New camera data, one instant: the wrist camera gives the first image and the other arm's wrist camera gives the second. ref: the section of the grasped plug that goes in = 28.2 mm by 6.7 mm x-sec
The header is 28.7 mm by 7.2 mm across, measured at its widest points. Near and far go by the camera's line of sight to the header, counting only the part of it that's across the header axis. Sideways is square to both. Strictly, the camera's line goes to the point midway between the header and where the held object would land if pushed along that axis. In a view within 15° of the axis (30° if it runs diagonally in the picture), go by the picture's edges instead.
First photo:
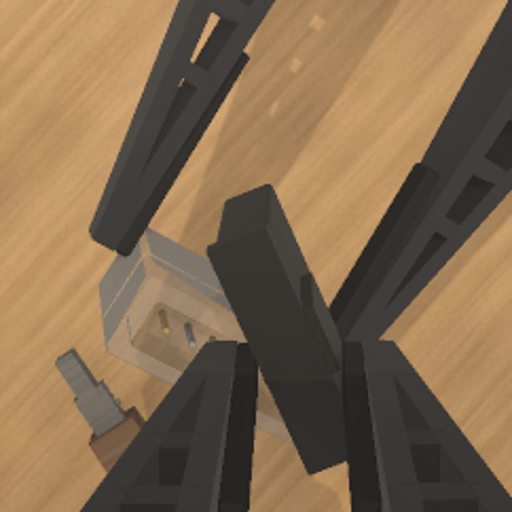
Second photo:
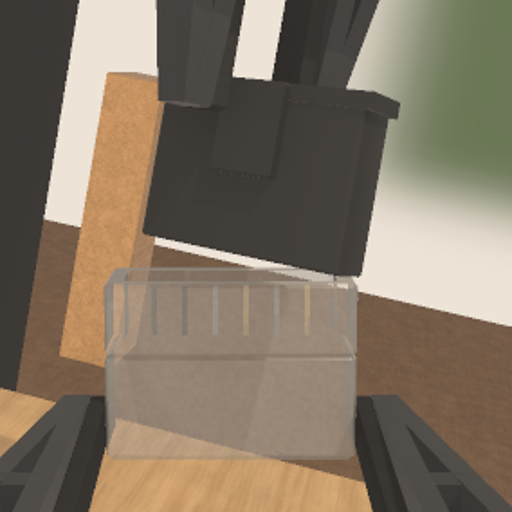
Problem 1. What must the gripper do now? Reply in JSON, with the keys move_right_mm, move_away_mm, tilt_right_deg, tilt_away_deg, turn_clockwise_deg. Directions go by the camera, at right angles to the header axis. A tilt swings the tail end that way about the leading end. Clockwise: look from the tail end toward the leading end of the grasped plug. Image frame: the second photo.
{"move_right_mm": -2.0, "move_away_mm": 15.0, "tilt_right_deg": -10, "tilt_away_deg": -7, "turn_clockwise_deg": -34}
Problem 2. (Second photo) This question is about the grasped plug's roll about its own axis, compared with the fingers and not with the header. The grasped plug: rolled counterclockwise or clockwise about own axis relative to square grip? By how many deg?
counterclockwise, 23°
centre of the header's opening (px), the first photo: (233, 369)
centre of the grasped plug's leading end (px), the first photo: (289, 286)
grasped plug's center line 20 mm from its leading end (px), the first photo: (287, 352)
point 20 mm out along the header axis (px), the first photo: (258, 441)
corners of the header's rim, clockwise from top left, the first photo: (157, 299), (332, 391), (304, 434), (128, 345)
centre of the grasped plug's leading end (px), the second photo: (246, 254)
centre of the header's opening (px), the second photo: (230, 275)
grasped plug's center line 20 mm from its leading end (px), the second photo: (275, 92)
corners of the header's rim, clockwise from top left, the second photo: (128, 270), (332, 270), (338, 281), (123, 281)
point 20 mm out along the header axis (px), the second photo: (230, 129)
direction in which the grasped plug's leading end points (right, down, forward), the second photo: [-0.17, 0.99, 0.00]
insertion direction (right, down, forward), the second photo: [0.00, 0.99, 0.12]
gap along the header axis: 5.7 mm
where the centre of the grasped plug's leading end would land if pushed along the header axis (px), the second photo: (246, 300)
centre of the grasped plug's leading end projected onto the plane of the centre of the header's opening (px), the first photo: (281, 271)
